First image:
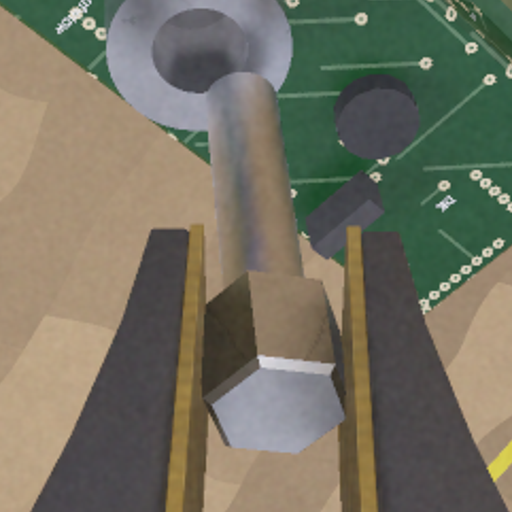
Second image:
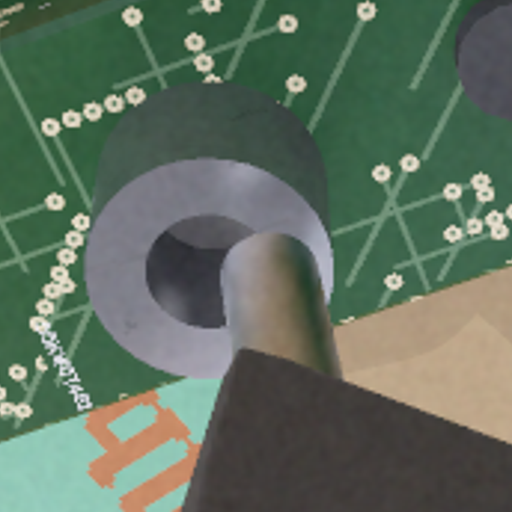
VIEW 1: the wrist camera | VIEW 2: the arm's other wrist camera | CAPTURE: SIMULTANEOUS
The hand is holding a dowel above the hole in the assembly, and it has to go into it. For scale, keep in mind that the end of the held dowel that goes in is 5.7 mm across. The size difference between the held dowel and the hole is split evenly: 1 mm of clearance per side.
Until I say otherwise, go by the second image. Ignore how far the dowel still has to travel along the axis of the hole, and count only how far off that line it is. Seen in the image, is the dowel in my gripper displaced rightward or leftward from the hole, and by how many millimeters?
Rightward, 3.5 mm

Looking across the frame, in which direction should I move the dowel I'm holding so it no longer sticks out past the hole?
To the left.

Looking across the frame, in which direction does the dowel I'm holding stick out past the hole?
To the right.

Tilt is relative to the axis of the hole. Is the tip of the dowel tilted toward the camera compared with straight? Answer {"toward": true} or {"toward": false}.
{"toward": true}

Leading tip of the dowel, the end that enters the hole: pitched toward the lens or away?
Toward the lens

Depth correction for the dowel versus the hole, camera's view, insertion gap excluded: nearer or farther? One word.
farther

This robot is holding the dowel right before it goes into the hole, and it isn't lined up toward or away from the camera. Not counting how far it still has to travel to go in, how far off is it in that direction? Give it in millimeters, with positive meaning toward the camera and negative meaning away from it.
+1.7 mm

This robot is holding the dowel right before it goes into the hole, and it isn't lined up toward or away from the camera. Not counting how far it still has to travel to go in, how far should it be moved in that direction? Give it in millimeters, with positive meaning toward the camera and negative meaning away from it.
-1.7 mm

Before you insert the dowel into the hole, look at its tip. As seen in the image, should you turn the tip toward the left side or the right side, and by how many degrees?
The right side, 5 degrees

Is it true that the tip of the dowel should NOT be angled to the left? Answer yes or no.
yes
